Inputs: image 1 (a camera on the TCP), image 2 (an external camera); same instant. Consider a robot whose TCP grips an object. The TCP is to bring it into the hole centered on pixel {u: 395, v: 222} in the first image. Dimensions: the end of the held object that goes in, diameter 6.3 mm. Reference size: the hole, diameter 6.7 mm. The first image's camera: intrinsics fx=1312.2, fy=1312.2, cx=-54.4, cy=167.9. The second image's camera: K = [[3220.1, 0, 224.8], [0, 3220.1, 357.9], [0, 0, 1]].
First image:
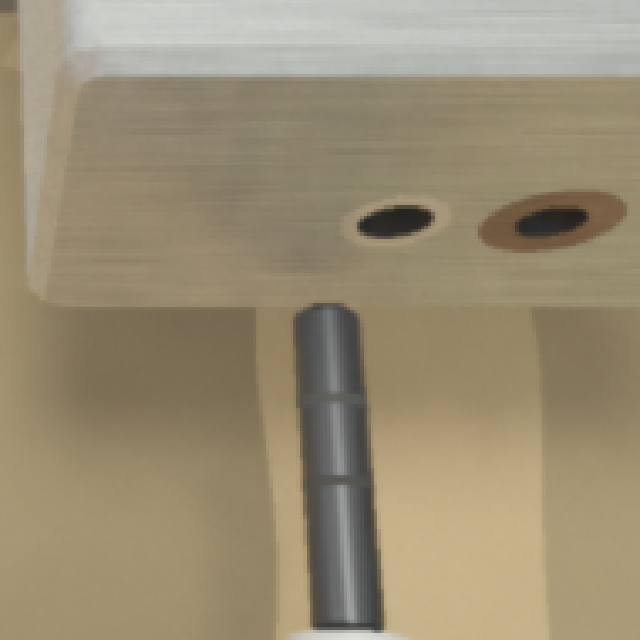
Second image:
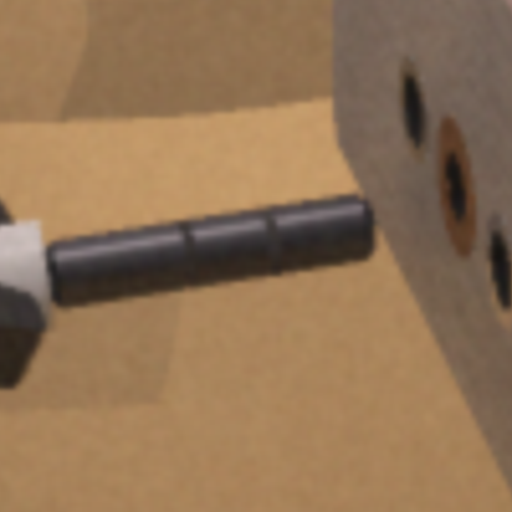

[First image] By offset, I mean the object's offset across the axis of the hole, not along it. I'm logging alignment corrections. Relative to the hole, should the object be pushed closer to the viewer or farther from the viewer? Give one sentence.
It should be pushed closer to the viewer.
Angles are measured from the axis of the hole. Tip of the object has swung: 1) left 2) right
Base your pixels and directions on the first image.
2
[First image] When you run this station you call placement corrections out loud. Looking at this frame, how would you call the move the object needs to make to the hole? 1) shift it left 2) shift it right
2
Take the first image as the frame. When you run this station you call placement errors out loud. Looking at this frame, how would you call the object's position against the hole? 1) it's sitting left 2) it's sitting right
1
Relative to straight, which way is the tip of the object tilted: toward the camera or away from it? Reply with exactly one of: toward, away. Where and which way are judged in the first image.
toward
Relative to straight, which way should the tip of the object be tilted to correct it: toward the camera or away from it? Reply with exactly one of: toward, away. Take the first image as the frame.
away
